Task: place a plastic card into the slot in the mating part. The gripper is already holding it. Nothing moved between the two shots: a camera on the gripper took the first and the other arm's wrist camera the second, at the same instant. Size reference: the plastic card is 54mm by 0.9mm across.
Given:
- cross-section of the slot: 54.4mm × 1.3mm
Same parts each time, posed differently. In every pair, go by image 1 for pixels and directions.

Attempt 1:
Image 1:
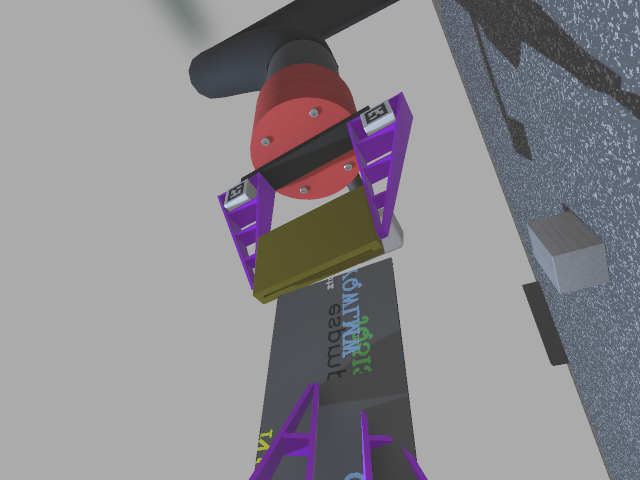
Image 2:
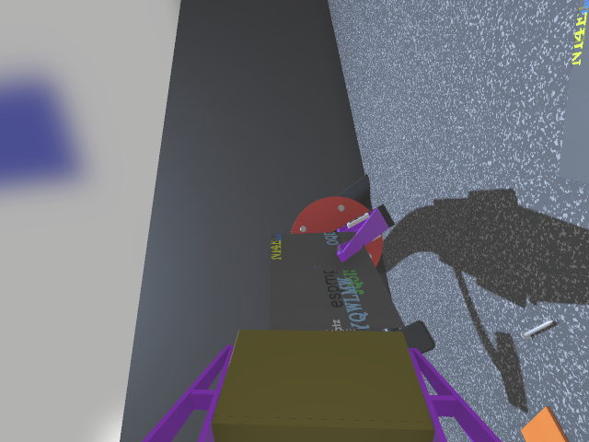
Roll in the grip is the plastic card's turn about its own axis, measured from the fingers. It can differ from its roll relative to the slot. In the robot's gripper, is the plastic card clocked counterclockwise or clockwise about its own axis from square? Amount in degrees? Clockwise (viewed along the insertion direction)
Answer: counterclockwise, 30°
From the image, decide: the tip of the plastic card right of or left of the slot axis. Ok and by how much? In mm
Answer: right, 6.2 mm
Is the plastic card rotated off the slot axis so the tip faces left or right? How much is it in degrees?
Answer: right, 6°
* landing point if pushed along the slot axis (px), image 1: [329, 267]

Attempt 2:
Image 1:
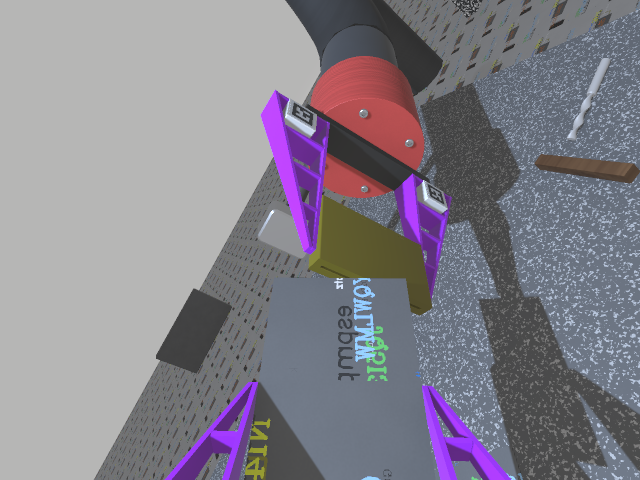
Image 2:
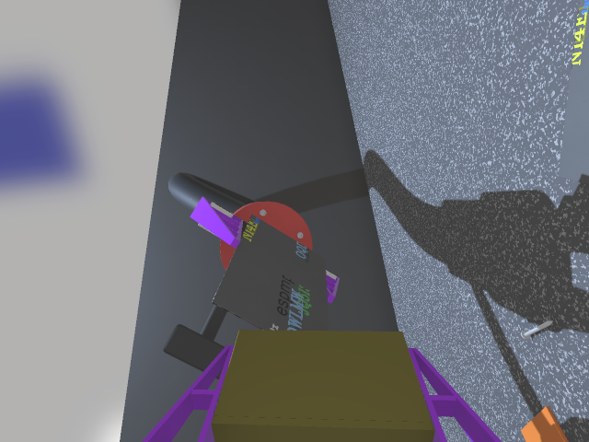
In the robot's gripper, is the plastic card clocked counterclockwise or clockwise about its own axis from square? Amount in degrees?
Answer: 0°
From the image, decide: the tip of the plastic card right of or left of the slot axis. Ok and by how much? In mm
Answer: left, 14.4 mm
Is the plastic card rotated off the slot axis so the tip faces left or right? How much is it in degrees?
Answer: 0°
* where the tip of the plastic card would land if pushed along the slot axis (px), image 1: [339, 275]

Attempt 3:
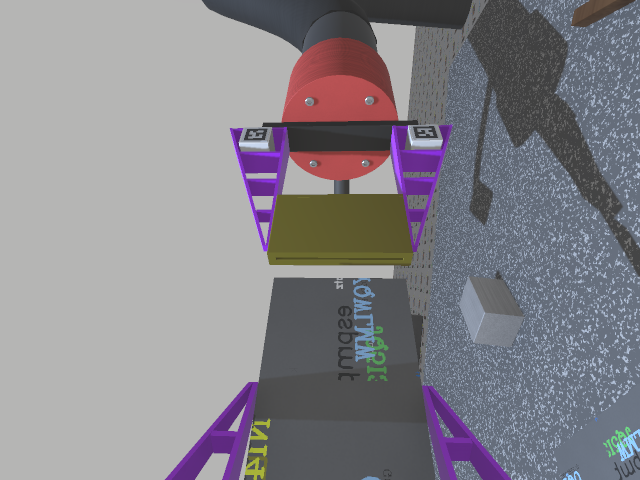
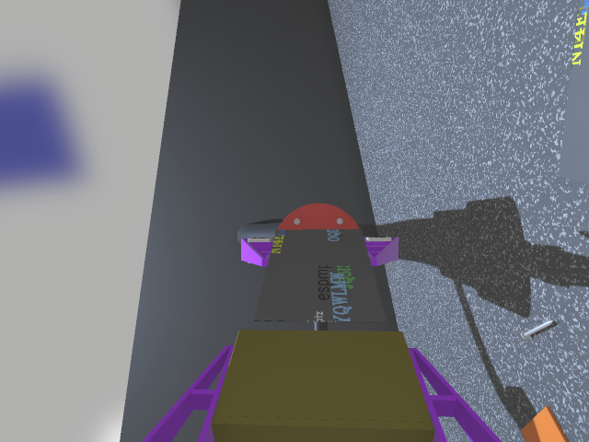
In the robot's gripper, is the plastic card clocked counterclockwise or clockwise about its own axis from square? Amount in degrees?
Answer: 0°
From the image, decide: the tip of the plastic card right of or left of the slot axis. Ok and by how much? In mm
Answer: 0.0 mm
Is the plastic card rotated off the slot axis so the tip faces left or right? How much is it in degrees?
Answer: 0°
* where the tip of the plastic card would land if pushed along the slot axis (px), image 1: [339, 259]

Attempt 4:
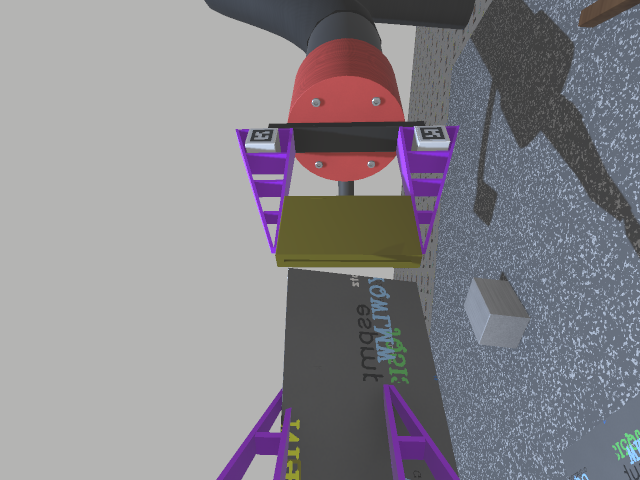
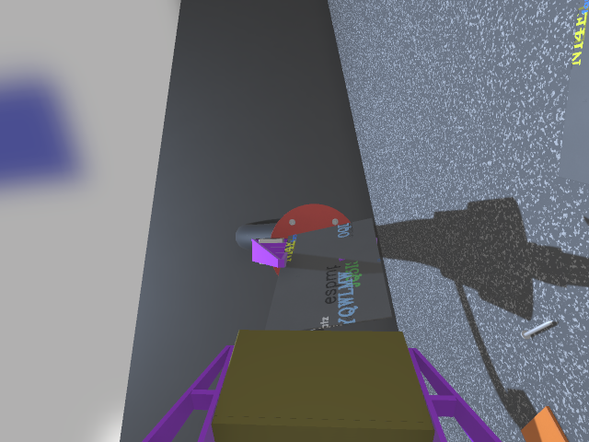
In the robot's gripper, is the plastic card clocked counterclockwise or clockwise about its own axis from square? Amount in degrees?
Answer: clockwise, 15°
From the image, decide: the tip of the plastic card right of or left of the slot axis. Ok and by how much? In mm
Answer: right, 2.4 mm
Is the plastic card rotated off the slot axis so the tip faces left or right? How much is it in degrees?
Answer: left, 3°
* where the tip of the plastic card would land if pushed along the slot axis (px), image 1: [353, 257]
